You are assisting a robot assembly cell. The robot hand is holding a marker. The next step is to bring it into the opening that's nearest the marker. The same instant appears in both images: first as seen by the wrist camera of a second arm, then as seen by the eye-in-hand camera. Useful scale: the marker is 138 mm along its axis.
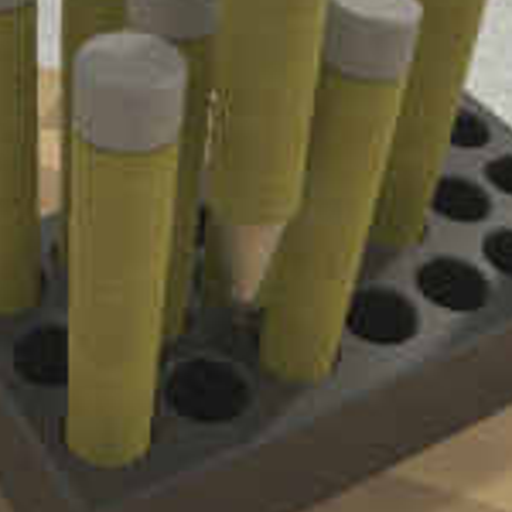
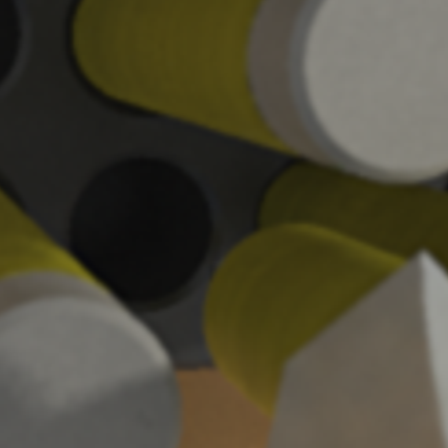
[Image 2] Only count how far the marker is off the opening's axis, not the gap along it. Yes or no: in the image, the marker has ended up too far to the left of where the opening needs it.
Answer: No

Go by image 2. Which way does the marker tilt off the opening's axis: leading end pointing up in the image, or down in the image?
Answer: Down

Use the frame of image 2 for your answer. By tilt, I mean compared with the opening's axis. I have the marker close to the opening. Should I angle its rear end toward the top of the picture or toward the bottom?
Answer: Bottom

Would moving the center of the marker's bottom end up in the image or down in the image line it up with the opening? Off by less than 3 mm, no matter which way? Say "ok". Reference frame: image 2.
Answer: ok

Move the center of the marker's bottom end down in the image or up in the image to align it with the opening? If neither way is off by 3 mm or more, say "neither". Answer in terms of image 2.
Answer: neither

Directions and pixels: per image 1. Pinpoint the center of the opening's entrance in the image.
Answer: [206, 386]

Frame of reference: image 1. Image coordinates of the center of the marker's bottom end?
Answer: [238, 322]

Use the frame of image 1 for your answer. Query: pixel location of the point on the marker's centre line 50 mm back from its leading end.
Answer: [258, 142]

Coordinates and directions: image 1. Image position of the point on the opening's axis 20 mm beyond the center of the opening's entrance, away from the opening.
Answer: [216, 328]

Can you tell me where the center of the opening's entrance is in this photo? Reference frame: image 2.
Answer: [143, 231]

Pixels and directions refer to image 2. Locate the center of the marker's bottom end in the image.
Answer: [215, 267]

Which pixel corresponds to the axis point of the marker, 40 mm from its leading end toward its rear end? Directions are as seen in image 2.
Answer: [302, 320]

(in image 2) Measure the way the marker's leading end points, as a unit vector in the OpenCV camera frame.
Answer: [-0.26, 0.01, 0.97]

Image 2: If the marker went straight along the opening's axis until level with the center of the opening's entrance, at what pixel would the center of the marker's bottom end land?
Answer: [176, 242]

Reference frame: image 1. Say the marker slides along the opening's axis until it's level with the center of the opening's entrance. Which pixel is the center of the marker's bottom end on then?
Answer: [227, 384]

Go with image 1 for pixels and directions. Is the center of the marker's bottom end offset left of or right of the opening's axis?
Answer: Right

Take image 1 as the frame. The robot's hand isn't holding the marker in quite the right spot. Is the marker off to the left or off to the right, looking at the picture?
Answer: It's off to the right.
